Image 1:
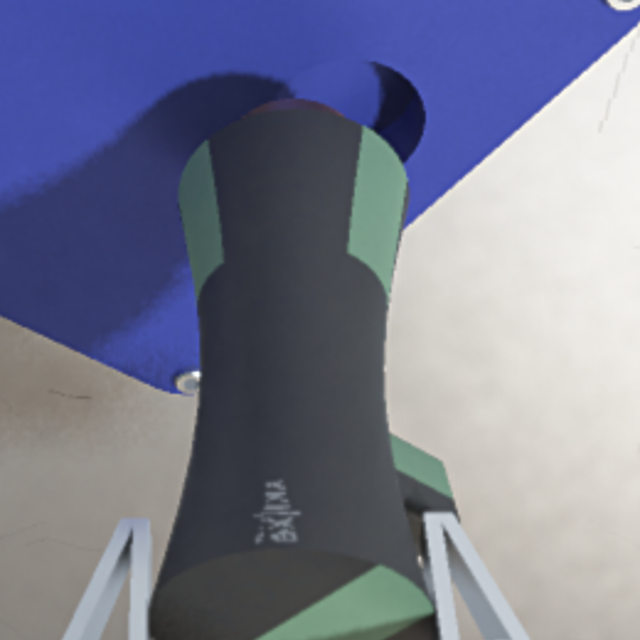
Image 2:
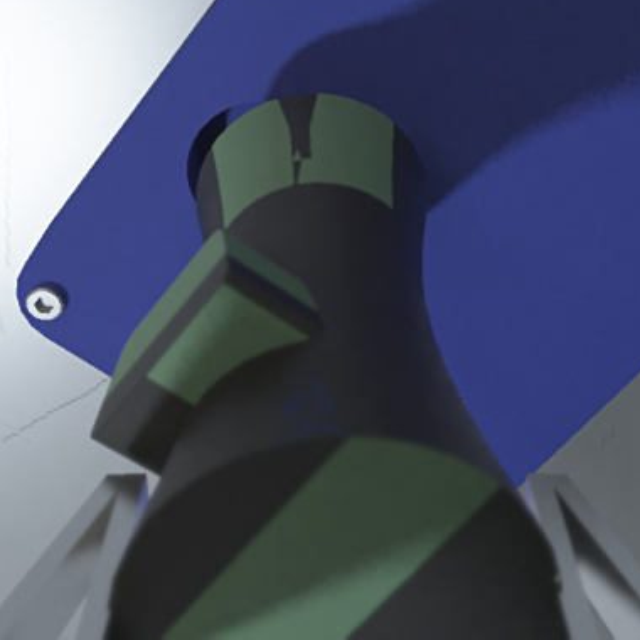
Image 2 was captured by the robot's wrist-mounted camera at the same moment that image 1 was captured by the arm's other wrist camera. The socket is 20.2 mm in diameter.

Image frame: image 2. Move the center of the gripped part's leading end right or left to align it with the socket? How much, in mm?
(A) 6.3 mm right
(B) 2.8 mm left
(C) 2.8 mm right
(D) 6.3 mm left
D
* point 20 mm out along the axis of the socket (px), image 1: x=355, y=238
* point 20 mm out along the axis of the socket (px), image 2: x=249, y=244
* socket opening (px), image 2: x=262, y=173
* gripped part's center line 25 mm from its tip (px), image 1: x=292, y=298
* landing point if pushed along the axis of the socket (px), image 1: x=292, y=136
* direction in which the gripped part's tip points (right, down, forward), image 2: [-0.05, -0.36, 0.93]
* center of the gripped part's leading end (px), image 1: x=293, y=153
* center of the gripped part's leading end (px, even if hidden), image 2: x=311, y=173
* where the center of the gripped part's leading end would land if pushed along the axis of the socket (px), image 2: x=311, y=164
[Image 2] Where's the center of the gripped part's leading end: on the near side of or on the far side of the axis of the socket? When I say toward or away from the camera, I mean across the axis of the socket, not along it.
near side
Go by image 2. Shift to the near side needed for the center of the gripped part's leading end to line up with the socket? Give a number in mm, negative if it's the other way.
-2.2
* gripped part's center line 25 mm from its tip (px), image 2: x=316, y=269
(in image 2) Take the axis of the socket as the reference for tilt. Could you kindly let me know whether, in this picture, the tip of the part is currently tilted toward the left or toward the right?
The tip is tilted toward the left.
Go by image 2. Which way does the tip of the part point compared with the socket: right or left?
Left
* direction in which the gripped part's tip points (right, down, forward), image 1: [0.04, -0.82, 0.57]
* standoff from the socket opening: 3.2 mm
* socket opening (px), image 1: x=344, y=127
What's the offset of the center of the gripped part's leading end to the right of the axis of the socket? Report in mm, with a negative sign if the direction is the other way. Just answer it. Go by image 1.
-6.7
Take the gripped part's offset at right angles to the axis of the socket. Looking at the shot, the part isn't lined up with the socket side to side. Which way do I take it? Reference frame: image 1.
Right
